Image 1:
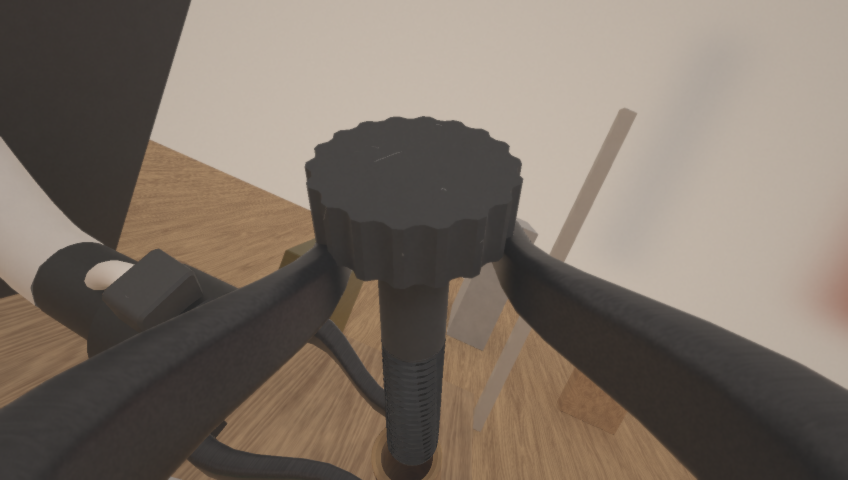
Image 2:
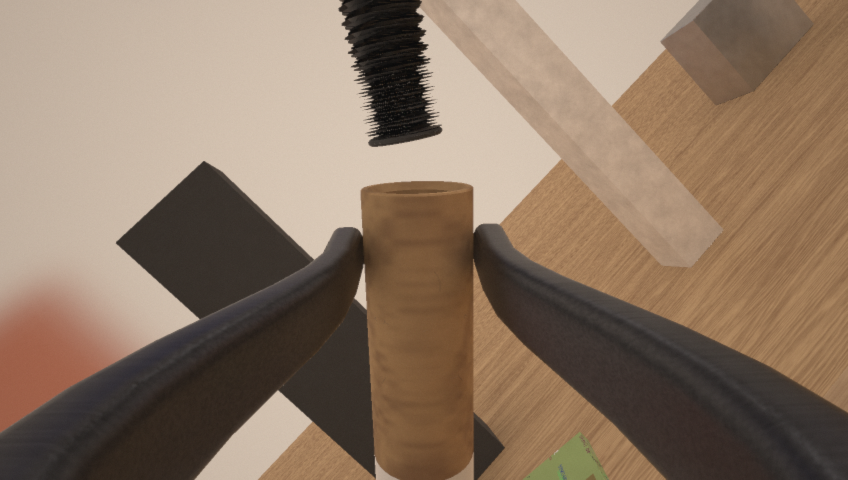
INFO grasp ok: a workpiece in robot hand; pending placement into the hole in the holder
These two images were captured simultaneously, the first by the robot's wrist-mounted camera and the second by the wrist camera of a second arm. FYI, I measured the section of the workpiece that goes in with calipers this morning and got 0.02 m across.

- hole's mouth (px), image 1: x=406, y=454
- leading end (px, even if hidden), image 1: x=412, y=441
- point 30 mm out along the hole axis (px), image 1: x=403, y=428
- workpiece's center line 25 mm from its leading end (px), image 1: x=412, y=406
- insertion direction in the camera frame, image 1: [0.01, 0.65, 0.76]
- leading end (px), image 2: x=405, y=139
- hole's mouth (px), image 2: x=416, y=187
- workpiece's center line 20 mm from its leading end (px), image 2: x=390, y=57
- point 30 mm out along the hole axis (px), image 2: x=413, y=63
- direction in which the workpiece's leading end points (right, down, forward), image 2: [0.18, 0.94, 0.28]
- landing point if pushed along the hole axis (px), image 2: x=407, y=186
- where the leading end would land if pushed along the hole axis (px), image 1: x=413, y=451
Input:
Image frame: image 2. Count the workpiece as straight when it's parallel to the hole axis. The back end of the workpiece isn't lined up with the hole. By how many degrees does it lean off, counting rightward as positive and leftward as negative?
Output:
-9°
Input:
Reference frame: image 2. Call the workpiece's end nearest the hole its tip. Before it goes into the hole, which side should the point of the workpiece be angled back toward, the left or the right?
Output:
It should be angled back toward the left.
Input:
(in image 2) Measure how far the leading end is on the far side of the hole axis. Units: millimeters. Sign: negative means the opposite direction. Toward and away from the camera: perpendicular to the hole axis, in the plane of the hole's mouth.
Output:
+1.8
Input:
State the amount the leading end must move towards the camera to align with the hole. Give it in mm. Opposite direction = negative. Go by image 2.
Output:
+1.8
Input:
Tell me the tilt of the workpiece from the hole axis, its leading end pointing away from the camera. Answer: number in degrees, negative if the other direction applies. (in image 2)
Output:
+3
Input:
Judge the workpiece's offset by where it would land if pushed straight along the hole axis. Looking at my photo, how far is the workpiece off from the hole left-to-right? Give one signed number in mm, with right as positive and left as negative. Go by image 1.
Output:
+2.9 mm
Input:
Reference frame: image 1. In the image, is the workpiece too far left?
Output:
No
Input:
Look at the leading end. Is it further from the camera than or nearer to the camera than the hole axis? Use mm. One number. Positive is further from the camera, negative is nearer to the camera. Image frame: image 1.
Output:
+1.0
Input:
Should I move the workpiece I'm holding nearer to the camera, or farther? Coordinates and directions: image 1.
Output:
I should move it nearer.
